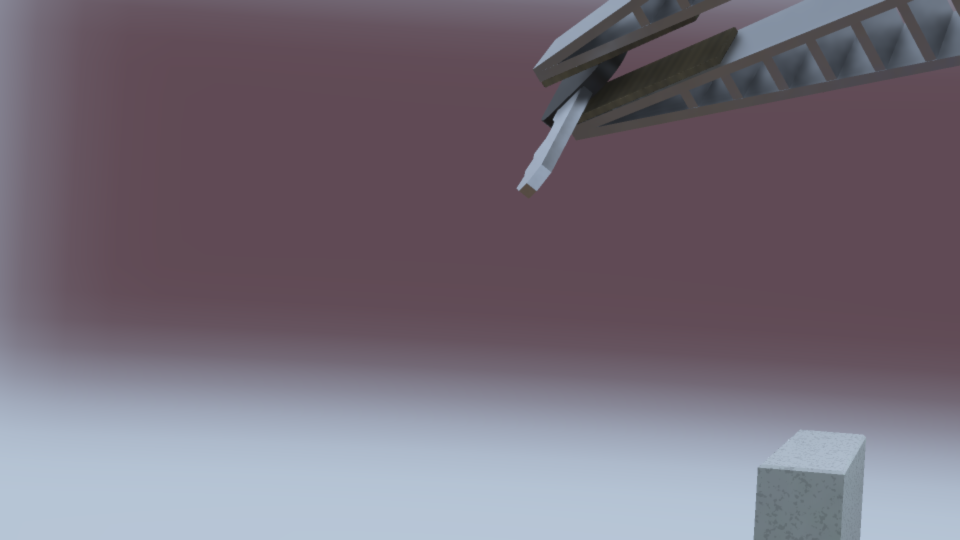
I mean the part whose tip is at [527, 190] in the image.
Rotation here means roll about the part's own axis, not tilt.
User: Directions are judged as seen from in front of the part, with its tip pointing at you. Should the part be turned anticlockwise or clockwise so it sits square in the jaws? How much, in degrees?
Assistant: clockwise, 19°
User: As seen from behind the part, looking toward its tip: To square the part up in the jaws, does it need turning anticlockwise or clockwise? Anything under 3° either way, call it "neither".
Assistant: anticlockwise
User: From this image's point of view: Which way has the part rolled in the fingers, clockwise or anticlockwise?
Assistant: anticlockwise
